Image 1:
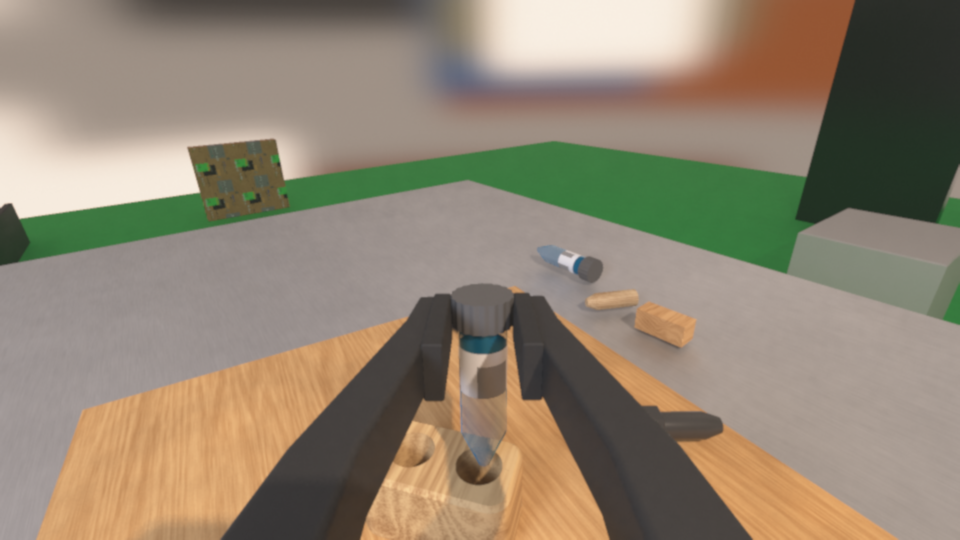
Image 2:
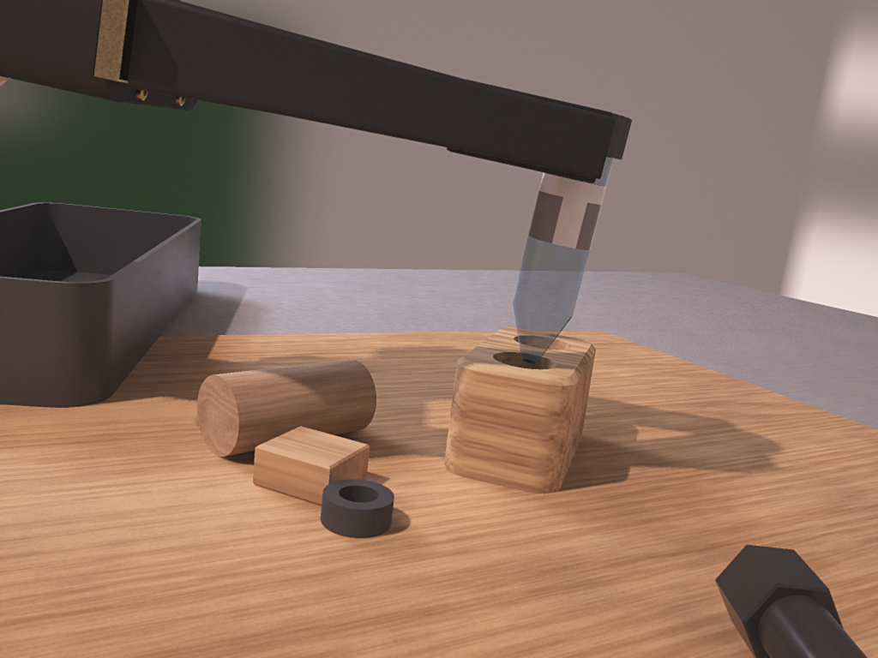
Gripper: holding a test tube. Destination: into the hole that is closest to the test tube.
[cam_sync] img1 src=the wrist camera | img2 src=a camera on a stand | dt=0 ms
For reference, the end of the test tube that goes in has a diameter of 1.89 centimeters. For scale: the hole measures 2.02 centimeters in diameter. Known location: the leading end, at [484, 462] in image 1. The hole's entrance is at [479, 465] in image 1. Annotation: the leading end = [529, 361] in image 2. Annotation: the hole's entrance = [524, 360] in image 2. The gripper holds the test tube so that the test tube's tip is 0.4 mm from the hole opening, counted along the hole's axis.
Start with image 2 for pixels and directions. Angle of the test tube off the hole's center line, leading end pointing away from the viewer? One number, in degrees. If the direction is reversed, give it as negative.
0.0

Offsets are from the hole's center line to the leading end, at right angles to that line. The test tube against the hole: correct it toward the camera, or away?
away

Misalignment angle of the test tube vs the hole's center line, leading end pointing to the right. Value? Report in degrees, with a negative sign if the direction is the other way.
-5.7

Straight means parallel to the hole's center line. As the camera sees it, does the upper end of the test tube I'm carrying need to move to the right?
No
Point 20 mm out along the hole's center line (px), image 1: [477, 429]
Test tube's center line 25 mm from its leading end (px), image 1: [483, 412]
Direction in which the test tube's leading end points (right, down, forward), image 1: [0.01, 0.95, 0.32]
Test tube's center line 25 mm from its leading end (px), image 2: [548, 283]
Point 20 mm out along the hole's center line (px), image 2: [533, 298]
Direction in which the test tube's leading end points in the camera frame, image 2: [-0.21, 0.95, 0.22]
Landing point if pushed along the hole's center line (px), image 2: [529, 362]
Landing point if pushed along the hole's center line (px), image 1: [484, 463]

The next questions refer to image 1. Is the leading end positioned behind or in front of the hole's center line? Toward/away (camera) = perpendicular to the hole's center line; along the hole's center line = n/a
Behind

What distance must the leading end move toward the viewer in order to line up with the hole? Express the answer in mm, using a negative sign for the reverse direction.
1
